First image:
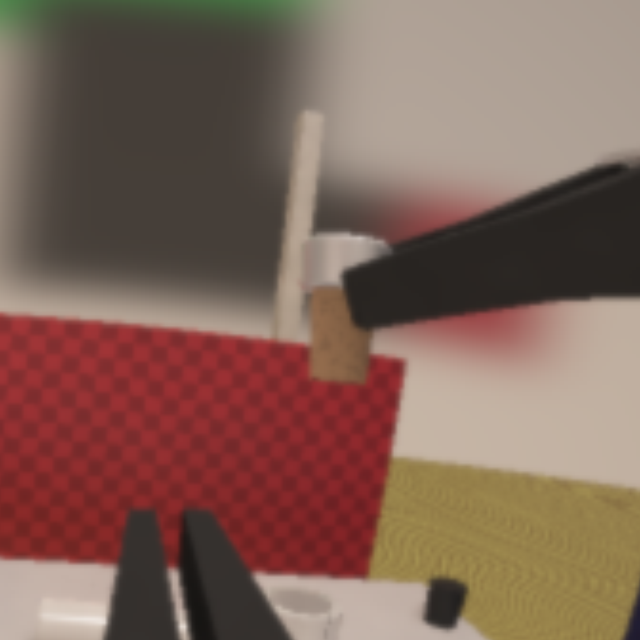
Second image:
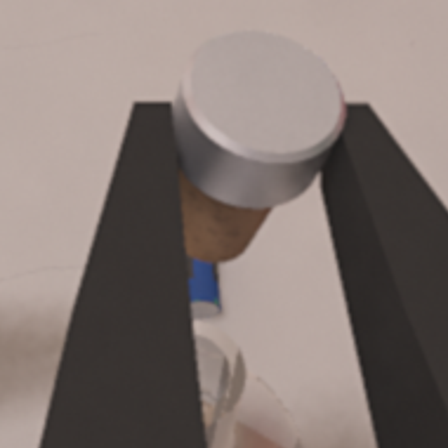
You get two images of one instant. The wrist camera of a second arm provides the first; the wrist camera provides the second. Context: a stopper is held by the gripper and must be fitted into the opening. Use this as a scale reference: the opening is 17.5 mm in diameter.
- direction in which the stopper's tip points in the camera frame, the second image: [-0.18, 0.55, 0.82]
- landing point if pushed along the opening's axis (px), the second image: [189, 371]
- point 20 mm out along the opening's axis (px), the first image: [313, 533]
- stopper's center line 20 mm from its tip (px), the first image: [343, 305]
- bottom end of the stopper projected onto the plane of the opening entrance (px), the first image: [301, 601]
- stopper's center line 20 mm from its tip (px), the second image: [238, 157]
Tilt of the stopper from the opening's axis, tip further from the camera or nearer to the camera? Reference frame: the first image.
nearer
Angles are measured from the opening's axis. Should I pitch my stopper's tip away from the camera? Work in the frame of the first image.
Yes.
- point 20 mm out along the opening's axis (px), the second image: [194, 331]
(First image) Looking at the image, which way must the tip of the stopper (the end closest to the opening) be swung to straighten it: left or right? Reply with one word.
left
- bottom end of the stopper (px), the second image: [210, 225]
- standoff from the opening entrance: 61.8 mm
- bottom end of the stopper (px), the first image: [338, 380]
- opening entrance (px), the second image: [189, 371]
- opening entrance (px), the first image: [301, 602]
